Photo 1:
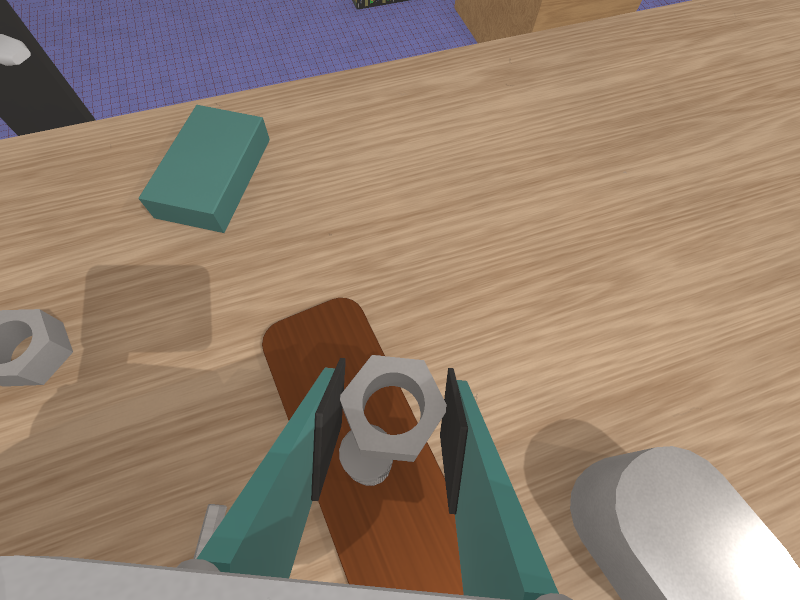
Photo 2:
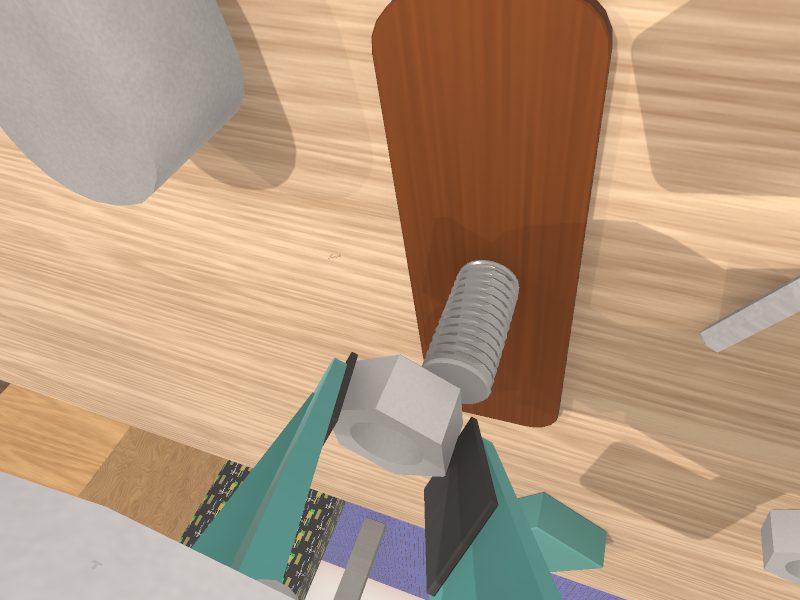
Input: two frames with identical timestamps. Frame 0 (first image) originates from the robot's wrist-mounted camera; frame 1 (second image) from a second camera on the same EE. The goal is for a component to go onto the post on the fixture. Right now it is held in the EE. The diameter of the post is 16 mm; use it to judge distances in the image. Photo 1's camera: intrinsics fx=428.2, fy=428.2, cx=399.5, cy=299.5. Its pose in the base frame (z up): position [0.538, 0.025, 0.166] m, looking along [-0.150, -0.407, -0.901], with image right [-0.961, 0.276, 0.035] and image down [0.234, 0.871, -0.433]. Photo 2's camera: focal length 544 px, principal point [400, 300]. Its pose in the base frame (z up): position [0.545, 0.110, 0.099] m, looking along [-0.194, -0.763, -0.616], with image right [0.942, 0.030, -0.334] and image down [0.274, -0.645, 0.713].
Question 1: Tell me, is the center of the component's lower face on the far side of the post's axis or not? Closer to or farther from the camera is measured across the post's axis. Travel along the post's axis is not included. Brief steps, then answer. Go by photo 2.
Leading end at [408, 391], post at [454, 384]
Gap along the axis ≈ 0.6 mm
Pushed straight on, it lands at [408, 389]
Its miss has a component of 21.7 px to the far side
Scale that way ≈ 2.34 px/mm
Offset = 21.7 / 2.34 = 9.3 mm
=> yes
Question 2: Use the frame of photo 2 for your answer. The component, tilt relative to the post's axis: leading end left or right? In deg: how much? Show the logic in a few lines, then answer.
Leading end at [408, 391]
10 mm back along its center line: [392, 429]
If it were straight, that would be at [392, 429]
The difference has a component of 0.7 px left
At about 4.62 px/mm, that's 0.7 / 4.62 = 0.2 mm
Its tail end leans asin(0.2 / 10) = 1° that way, so its leading end points right
=> right, 1°
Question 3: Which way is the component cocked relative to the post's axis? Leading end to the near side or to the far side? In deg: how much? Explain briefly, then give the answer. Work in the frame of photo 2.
If it were straight, the component would be seen about 60° from end-on
It's seen about 62° from end-on
Its tail end leans 62 - 60 = 2° to the far side, so its leading end points to the near side
=> near side, 2°
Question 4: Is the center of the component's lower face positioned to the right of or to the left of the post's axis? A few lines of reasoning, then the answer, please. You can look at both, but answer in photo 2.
Leading end at [408, 391], post at [454, 384]
Gap along the axis ≈ 0.6 mm
Pushed straight on, it lands at [408, 389]
Its miss has a component of 40.5 px left
Scale that way ≈ 4.55 px/mm
Offset = 40.5 / 4.55 = 8.9 mm
=> left
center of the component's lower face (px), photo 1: [392, 413]
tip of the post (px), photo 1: [366, 451]
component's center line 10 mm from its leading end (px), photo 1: [393, 405]
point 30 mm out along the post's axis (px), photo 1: [362, 436]
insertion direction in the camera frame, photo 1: [-0.04, 0.43, 0.90]
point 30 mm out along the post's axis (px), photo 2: [408, 519]
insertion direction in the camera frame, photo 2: [0.33, -0.71, 0.62]
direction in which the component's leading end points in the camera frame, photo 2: [0.35, -0.72, 0.59]
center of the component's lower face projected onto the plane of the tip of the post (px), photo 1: [392, 414]
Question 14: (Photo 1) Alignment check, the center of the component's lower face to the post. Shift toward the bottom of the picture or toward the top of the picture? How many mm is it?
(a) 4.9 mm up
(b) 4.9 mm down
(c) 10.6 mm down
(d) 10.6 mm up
c
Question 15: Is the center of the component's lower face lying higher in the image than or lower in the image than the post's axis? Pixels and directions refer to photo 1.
higher
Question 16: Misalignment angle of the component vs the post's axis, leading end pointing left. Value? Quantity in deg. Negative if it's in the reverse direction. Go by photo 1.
1
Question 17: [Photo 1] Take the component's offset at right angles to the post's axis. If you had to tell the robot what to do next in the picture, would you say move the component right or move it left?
I'd say move it left.
